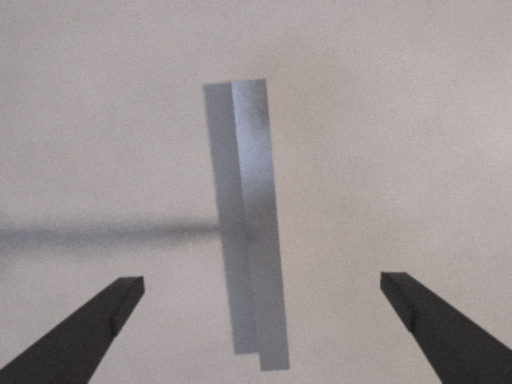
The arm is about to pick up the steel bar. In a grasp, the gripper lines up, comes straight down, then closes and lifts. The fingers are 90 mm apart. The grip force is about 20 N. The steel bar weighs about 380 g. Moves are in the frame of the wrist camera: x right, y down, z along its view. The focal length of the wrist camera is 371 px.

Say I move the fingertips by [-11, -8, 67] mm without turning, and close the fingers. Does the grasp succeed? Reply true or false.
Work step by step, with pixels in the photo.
Open fingertips: [161, 240] and [321, 236]
Their height above the table: 8 mm
Way in: clear.
The fingers overlap it by 10 mm from their tips.
Width at the pads: 16 mm
Once gripped, the pads press on it head-on.
Weight: about 380 g
Center of mass: [263, 232], 3 mm horizontally from the middle of where it's gripped
The pads can hold that.
Answer: true
